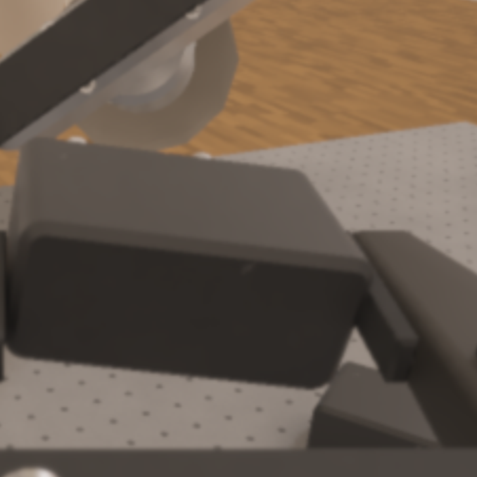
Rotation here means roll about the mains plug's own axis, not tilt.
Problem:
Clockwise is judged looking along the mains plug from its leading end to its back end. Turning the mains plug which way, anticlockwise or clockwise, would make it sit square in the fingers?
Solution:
Clockwise

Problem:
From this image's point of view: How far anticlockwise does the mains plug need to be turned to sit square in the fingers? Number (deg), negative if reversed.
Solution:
+8

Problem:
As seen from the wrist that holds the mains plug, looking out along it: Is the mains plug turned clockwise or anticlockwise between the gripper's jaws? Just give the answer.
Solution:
Clockwise
